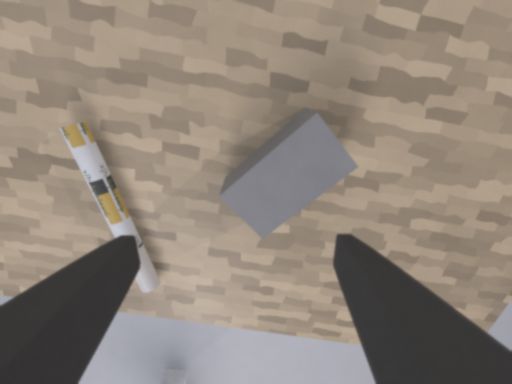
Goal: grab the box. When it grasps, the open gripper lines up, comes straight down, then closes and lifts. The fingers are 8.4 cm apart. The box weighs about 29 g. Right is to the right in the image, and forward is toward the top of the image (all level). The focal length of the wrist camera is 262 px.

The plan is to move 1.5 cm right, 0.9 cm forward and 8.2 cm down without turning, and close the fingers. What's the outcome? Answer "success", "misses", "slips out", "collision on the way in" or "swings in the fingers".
collision on the way in

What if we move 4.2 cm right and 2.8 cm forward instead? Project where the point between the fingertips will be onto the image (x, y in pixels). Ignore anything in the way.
(342, 189)

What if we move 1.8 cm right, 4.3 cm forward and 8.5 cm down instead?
(271, 119)

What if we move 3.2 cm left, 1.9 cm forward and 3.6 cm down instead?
(178, 178)

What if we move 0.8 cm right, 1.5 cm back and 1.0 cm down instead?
(255, 262)
